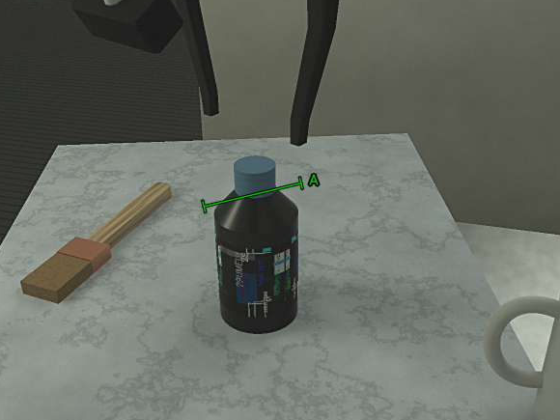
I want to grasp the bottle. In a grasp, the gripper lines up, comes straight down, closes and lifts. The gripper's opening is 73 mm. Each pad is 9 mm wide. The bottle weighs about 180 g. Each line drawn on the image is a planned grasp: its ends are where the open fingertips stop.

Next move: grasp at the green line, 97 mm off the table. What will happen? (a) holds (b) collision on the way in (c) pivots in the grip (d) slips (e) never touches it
a
